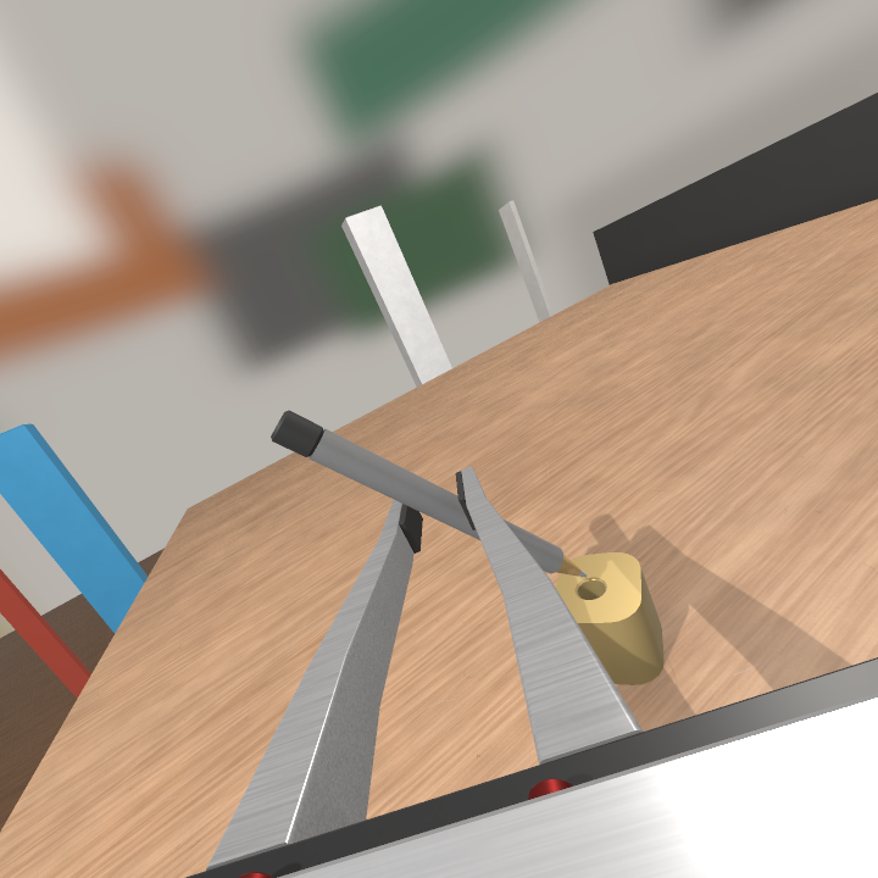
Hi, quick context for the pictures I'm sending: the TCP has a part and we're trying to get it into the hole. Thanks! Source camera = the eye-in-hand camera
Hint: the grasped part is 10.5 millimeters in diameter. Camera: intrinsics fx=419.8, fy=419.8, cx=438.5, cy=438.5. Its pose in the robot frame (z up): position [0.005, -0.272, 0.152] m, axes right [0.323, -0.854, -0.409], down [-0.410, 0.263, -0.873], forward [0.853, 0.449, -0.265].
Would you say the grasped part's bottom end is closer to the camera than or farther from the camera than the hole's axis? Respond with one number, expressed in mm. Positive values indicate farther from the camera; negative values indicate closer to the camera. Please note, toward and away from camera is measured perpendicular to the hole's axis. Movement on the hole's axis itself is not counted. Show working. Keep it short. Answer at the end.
Lower end at [585, 575], hole at [590, 588]
Gap along the axis ≈ 7.0 mm
Pushed straight in, it lands at [591, 589]
Its miss has a component of 1.6 px closer to the camera
Scale that way ≈ 1.79 px/mm
Offset = 1.6 / 1.79 = 0.9 mm
So: -0.9
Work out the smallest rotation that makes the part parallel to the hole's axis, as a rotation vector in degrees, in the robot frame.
[27, 21, 0]
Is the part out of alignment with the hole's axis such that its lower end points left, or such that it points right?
right
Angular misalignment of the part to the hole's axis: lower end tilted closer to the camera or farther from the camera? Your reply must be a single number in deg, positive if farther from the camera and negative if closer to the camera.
+15
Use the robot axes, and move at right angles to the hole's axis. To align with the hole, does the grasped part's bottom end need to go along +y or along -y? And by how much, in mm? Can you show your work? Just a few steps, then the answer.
Move right ≈ -0.1 mm, along [0.27, -0.96, 0.00]
Move farther from the camera ≈ 0.9 mm, along [0.96, 0.27, 0.00]
y: -0.1 × -0.96 + 0.9 × 0.27 = 0.3 mm
So: 0.3 mm +y
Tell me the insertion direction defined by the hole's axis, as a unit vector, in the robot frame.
[0.00, 0.00, -1.00]
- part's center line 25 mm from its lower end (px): [537, 552]
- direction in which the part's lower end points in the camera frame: [0.83, 0.46, 0.32]
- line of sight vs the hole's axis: 50°
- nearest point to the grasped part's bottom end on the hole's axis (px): [585, 574]
